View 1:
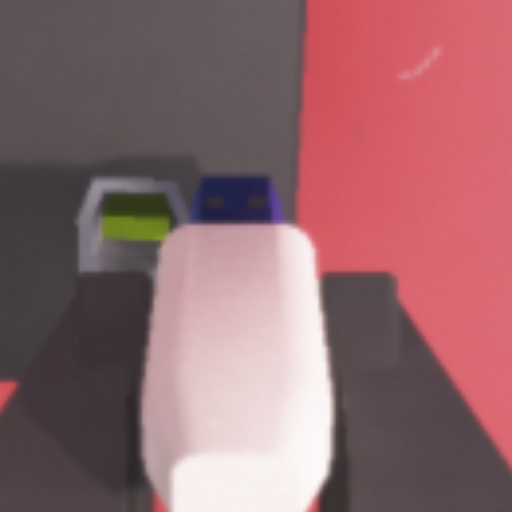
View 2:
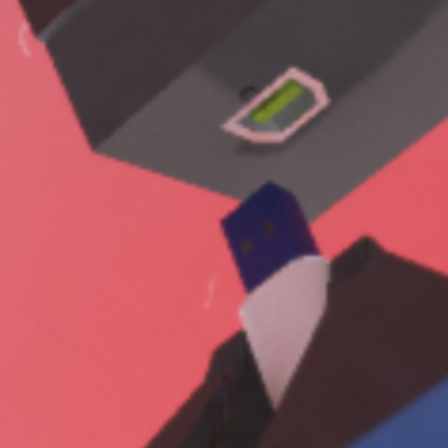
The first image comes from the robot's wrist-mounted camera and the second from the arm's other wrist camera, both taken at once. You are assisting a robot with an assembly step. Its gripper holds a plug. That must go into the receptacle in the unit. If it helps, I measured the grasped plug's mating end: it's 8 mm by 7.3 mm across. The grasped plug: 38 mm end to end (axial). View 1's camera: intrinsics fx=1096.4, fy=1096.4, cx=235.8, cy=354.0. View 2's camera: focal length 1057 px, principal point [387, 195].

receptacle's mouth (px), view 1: [135, 231]
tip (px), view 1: [236, 211]
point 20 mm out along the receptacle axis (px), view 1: [112, 314]
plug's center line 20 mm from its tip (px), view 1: [236, 335]
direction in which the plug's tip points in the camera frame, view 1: [0.00, -0.56, 0.83]
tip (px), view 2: [263, 208]
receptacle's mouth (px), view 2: [281, 109]
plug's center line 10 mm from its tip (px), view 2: [290, 276]
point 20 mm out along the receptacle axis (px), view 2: [359, 251]
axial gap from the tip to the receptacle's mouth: 6.3 mm
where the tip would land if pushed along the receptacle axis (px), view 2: [242, 167]
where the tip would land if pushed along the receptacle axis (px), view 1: [236, 190]
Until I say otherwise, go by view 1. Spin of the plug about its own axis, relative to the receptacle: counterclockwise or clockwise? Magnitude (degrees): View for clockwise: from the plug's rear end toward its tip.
1° counterclockwise
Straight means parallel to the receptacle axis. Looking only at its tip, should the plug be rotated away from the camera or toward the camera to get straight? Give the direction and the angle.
Away from the camera, 9°
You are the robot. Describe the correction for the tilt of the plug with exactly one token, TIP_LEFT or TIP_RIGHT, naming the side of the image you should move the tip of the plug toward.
TIP_RIGHT
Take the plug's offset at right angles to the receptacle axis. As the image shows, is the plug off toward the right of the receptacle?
Yes
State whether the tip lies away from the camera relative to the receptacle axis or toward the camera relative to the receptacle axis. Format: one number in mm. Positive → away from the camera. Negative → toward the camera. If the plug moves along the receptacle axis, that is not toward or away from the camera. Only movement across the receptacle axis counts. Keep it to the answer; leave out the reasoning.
-5.5
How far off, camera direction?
5.5 mm too close to the camera.
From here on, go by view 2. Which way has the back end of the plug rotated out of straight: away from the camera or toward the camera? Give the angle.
Toward the camera, 8°
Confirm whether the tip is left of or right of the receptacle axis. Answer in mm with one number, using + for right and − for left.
-7.2
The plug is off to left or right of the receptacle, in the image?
Left
